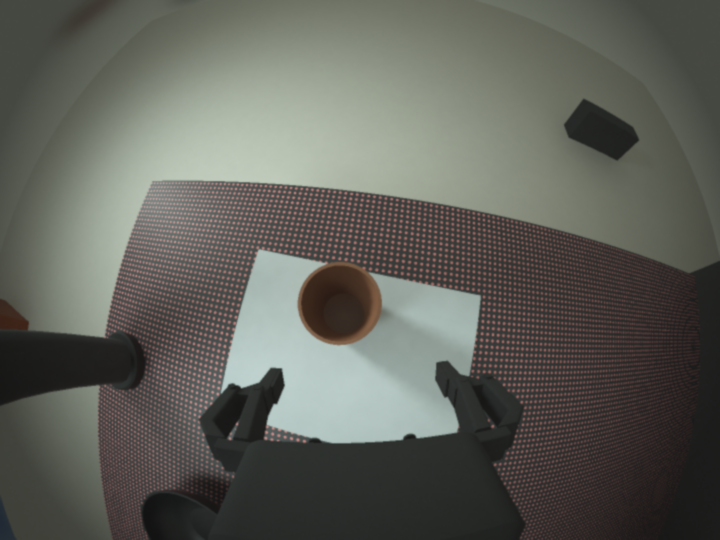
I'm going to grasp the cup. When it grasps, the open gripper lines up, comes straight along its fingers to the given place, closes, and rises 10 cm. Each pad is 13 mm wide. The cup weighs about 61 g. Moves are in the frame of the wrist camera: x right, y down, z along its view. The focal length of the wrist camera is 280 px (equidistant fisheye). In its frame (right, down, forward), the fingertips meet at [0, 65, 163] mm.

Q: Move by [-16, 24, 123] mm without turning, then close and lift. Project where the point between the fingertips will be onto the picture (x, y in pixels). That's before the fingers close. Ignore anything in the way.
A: [344, 354]

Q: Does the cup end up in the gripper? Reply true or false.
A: false

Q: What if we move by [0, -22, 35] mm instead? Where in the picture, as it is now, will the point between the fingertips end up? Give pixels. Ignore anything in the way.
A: [360, 329]

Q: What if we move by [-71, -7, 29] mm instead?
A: [262, 349]

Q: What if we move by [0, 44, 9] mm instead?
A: [359, 428]

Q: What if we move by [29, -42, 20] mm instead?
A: [403, 304]

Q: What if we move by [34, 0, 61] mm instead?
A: [401, 348]

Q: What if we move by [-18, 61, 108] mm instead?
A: [342, 392]

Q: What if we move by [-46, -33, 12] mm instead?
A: [289, 320]

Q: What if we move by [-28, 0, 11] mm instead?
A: [317, 369]
